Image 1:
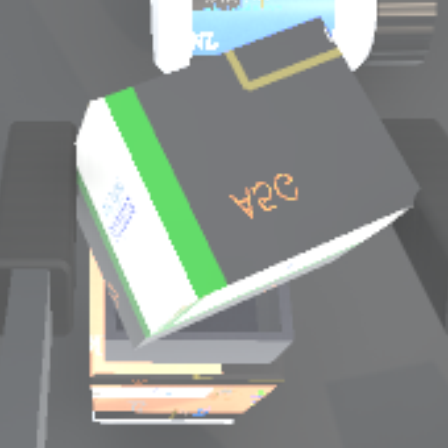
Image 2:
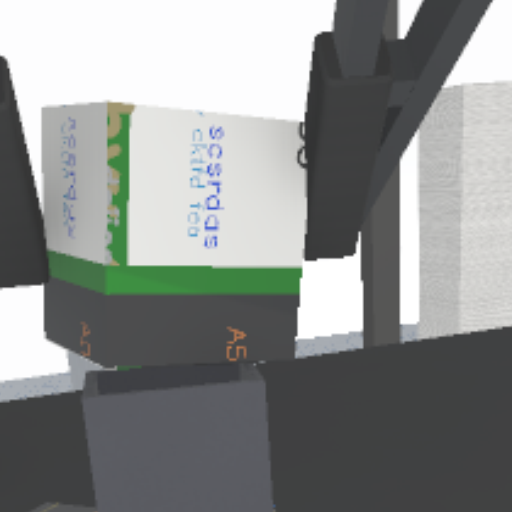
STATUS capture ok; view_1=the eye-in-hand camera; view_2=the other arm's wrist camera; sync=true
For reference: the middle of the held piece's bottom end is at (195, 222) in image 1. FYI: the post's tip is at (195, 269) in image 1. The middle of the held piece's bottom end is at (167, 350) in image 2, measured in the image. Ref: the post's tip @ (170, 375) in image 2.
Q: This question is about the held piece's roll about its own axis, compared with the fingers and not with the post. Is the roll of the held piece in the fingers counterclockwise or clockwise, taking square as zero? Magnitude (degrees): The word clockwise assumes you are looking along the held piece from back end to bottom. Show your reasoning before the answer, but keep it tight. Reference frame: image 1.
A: Across its bottom, its midline runs from (158, 145) to (234, 304)
Square in the fingers, that would run from (190, 140) to (200, 311)
So it's rolled about 24° counterclockwise
Final answer: Counterclockwise, 24°
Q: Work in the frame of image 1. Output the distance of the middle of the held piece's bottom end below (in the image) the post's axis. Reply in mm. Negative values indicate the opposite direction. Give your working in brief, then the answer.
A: Bottom at (195, 222), post at (195, 269)
Gap along the axis ≈ 2.4 mm
Pushed straight on, it lands at (193, 227)
Its miss has a component of 42.0 px up in the image
Scale that way ≈ 7.83 px/mm
Offset = 42.0 / 7.83 = 5.4 mm
Final answer: -5.4
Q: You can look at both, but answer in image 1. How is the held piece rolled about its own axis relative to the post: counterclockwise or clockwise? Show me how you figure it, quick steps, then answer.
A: Across its bottom, its midline runs from (158, 145) to (234, 304)
Matched to the post, that would run from (190, 140) to (200, 311)
So it's rolled about 24° counterclockwise
Final answer: Counterclockwise
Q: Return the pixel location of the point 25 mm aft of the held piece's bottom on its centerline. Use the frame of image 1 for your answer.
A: (244, 164)
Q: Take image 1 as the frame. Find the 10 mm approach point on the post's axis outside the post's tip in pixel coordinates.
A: (201, 251)
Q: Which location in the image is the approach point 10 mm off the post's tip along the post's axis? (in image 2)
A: (162, 300)
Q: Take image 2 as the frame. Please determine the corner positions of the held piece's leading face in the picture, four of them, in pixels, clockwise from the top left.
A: (44, 340), (217, 335), (294, 361), (105, 370)
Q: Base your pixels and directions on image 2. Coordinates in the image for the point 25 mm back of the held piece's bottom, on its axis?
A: (174, 156)
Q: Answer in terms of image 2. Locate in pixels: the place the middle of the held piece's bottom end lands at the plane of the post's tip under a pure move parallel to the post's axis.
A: (169, 367)
